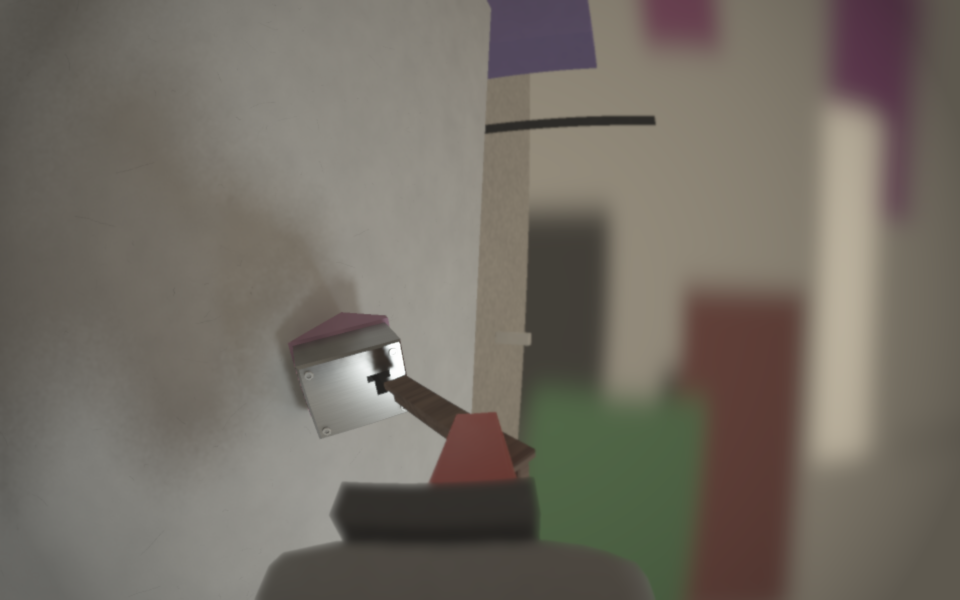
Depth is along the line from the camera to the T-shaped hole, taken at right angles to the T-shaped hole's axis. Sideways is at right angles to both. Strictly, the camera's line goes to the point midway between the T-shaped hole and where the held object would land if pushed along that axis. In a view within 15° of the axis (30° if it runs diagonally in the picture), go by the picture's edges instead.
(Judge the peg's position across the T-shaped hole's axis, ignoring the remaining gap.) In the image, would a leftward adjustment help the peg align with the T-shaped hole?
Yes
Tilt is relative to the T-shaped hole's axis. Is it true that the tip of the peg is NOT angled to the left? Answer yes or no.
no
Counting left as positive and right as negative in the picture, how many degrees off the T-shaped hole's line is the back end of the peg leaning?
-12°
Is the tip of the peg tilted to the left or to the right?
The tip is tilted to the left.
